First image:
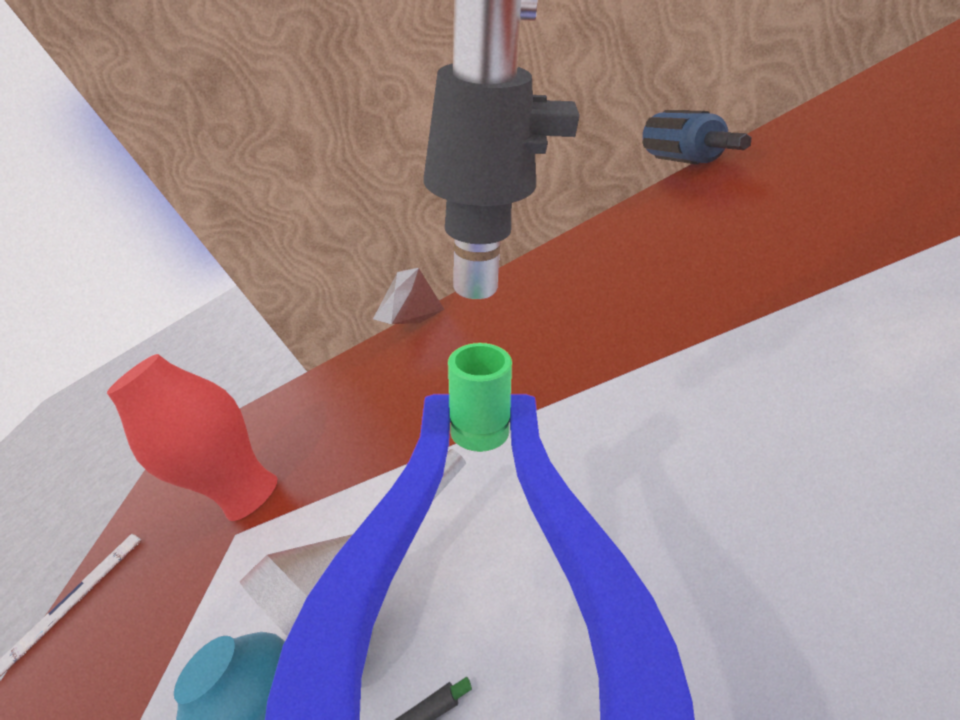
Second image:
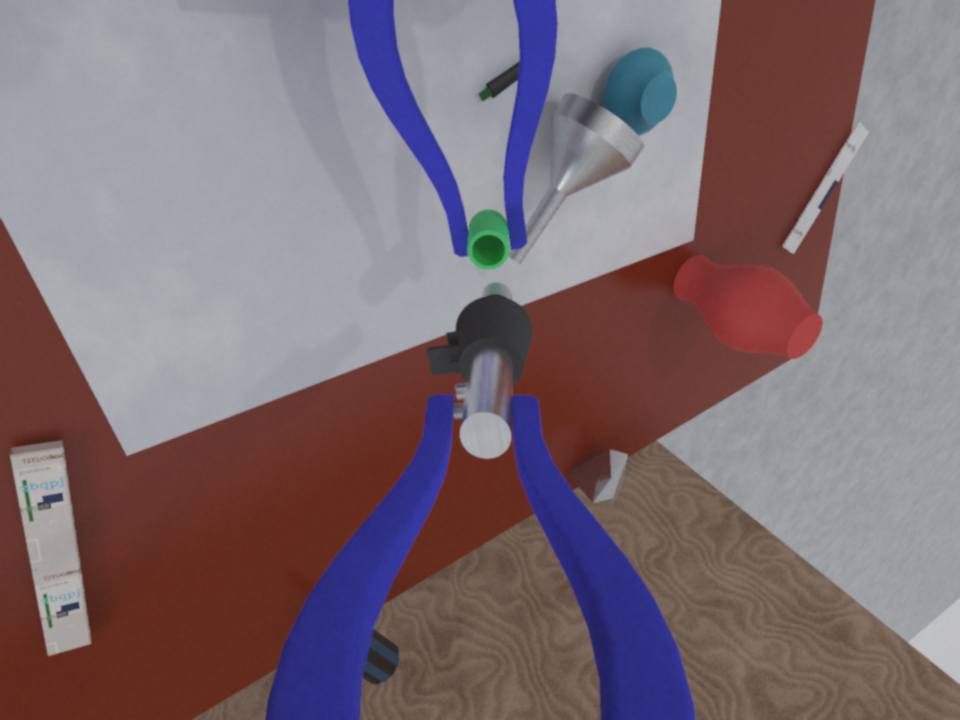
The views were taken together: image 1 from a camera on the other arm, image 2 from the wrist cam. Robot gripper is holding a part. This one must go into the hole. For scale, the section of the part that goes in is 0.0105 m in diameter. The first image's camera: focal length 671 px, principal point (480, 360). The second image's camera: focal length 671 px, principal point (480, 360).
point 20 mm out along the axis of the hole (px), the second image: (488, 273)
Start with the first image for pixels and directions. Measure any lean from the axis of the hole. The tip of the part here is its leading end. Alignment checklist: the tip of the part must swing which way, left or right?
right
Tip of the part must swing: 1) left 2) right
2
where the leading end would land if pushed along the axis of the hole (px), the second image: (496, 280)
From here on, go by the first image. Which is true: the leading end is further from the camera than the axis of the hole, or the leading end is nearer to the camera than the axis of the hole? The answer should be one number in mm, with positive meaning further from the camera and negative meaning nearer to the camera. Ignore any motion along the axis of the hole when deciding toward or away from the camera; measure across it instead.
+11.9
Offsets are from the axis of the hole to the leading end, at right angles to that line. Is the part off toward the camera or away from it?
away
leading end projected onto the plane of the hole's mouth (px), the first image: (475, 332)
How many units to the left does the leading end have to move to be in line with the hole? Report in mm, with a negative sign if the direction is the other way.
-1.1
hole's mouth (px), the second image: (488, 250)
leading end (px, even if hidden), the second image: (496, 295)
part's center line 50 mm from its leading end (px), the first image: (485, 67)
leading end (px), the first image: (475, 287)
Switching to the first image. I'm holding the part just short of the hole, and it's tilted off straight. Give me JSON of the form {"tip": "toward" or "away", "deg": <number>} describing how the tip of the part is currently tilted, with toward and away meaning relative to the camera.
{"tip": "away", "deg": 2}
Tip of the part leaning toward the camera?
No
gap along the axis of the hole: 12.9 mm
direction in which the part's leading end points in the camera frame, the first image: [-0.04, 0.79, 0.62]
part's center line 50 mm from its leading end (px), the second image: (490, 368)
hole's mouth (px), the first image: (479, 360)
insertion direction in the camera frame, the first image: [0.00, 0.81, 0.59]
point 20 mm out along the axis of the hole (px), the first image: (479, 286)
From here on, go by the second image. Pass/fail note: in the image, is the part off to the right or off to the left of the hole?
Off to the right
